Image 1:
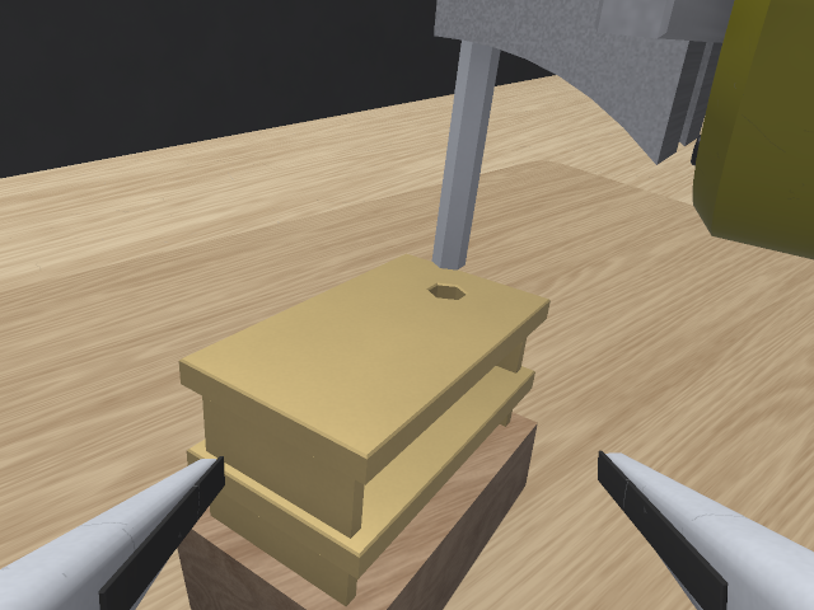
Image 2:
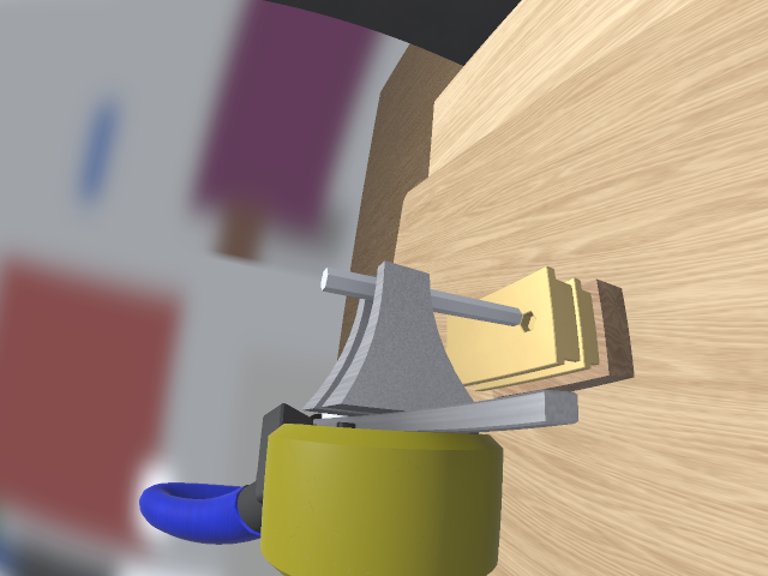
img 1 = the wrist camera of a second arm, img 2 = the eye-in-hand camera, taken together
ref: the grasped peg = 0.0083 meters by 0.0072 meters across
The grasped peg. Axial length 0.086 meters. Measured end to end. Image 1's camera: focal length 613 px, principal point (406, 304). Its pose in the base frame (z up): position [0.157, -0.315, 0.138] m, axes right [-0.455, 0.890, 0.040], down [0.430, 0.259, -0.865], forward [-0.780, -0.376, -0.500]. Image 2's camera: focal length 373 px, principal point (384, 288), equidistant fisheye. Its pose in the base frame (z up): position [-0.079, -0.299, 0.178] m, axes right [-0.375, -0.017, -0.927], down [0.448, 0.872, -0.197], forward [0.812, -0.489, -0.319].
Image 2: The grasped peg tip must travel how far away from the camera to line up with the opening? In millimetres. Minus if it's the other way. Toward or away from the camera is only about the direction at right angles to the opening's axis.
-0.4

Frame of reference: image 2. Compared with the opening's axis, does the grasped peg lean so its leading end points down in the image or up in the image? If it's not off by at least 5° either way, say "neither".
neither

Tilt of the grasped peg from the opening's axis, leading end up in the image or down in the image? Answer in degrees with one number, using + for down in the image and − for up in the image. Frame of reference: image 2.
-3
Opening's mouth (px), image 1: (447, 291)
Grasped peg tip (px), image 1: (448, 263)
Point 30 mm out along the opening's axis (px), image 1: (462, 172)
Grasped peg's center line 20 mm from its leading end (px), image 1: (460, 184)
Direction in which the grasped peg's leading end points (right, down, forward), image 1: [-0.10, 0.88, 0.47]
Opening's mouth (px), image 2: (527, 321)
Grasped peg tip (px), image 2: (516, 317)
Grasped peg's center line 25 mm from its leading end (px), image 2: (471, 308)
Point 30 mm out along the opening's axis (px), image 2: (477, 308)
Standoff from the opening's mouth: 7.4 mm
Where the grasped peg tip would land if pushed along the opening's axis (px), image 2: (527, 320)
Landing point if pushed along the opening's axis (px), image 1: (445, 290)
